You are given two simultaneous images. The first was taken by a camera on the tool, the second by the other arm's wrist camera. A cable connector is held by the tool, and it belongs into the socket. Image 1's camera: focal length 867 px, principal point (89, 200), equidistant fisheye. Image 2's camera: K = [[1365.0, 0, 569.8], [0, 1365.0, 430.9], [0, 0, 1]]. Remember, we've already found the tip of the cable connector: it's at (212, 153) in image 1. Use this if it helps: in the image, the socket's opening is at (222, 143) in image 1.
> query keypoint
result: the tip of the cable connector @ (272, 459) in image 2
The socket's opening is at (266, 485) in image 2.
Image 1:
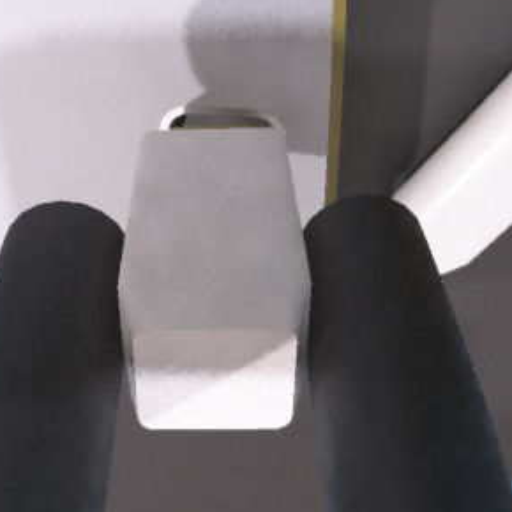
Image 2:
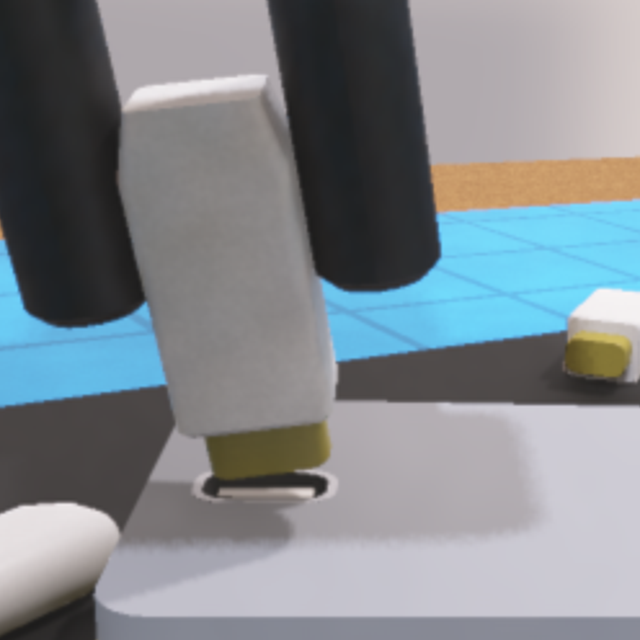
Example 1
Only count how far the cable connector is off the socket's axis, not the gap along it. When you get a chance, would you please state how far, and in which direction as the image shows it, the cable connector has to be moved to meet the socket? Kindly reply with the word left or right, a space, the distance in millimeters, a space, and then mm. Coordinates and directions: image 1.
right 0.9 mm

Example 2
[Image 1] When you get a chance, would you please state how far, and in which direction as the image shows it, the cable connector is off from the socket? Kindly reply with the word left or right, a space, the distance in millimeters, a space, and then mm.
left 0.9 mm

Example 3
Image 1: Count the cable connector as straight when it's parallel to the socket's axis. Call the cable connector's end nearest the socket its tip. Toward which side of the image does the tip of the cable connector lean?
Left

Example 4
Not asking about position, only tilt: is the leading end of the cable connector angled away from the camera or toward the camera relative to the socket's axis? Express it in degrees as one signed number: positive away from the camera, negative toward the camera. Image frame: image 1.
9

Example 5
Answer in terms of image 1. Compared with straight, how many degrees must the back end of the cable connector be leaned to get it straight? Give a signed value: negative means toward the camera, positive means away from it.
+9°

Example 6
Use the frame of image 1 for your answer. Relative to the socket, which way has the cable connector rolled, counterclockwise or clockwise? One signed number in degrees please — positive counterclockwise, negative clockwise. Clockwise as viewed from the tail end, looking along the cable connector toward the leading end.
0
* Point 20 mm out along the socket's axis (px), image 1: (196, 254)
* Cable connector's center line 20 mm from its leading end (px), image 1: (214, 249)
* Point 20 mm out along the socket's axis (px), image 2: (263, 303)
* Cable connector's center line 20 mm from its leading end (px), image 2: (236, 282)
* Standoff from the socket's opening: 3.3 mm
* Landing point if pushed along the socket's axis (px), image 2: (273, 488)
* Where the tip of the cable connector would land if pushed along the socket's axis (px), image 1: (215, 138)

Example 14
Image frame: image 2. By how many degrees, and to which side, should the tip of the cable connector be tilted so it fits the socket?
10° to the left
